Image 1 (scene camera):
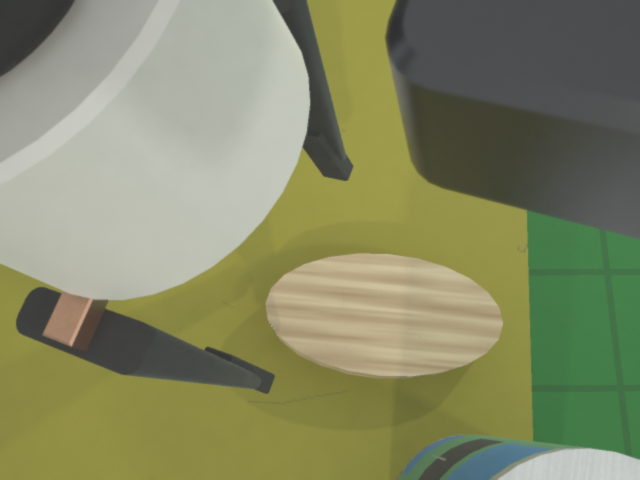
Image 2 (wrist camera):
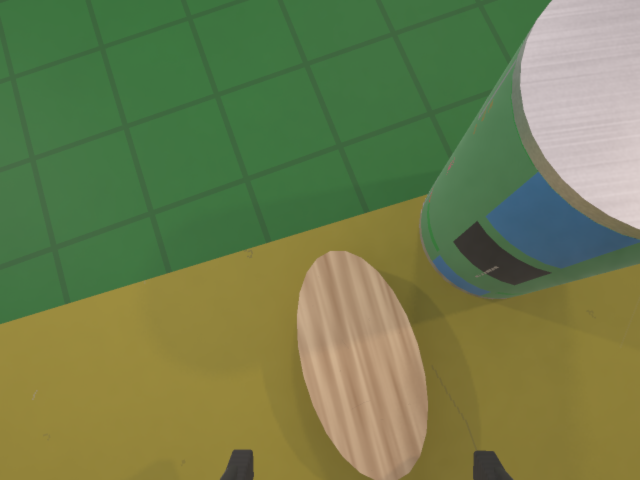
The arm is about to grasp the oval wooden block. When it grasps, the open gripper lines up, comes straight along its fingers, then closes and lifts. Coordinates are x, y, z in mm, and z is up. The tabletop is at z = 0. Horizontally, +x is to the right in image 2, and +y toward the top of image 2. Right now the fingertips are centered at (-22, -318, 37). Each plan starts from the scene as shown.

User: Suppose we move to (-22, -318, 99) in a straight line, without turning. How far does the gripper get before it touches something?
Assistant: All the way

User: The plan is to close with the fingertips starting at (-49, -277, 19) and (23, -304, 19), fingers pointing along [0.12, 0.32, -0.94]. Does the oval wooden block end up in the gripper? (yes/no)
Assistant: no

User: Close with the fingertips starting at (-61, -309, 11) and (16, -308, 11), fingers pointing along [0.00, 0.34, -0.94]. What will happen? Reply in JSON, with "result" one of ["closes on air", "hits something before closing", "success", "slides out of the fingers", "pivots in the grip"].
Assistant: {"result": "success"}

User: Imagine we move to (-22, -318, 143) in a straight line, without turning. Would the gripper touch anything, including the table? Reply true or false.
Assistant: false

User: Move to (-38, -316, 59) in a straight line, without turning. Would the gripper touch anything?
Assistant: No
